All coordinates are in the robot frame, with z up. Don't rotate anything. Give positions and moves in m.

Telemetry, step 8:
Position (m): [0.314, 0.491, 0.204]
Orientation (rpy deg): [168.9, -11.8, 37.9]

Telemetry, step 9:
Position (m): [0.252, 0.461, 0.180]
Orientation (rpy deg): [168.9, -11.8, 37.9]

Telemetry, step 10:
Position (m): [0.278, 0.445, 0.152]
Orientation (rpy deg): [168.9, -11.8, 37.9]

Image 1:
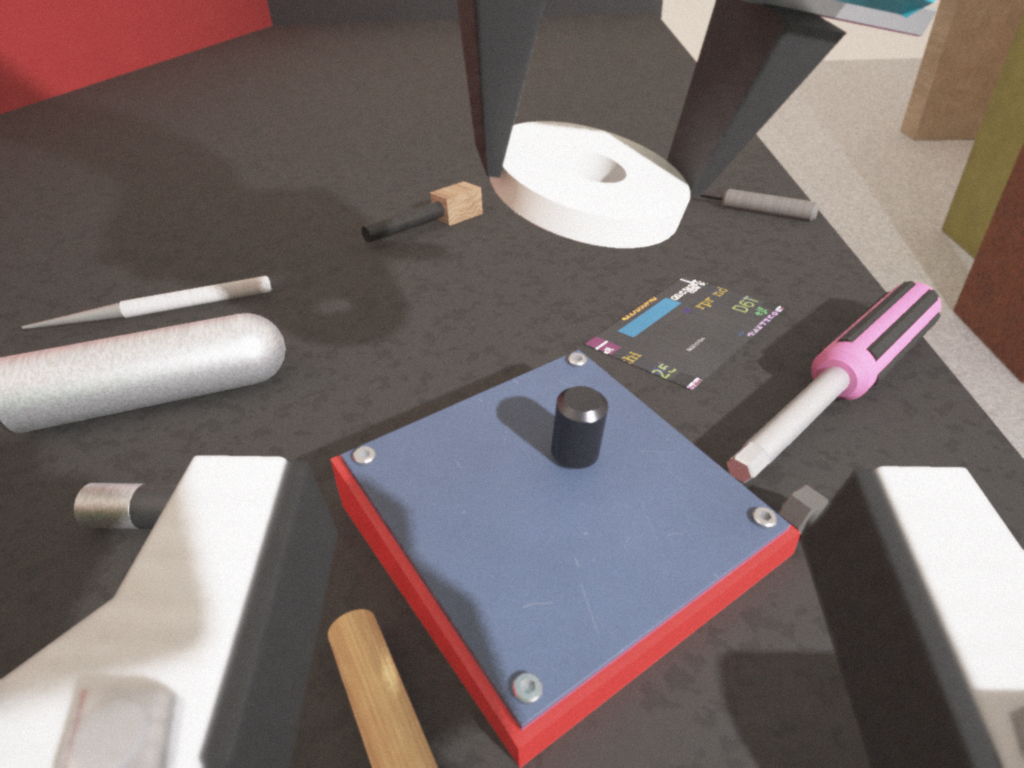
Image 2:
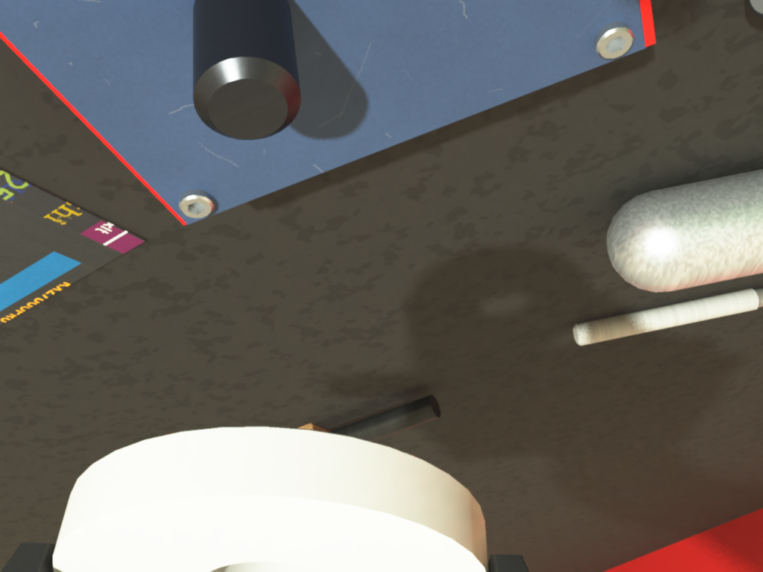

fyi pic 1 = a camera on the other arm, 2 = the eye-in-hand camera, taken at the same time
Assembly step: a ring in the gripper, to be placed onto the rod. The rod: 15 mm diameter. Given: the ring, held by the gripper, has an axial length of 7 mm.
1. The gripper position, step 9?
[0.252, 0.461, 0.180]
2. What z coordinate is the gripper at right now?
0.152 m
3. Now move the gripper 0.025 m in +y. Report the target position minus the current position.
[0.000, 0.025, 0.000]
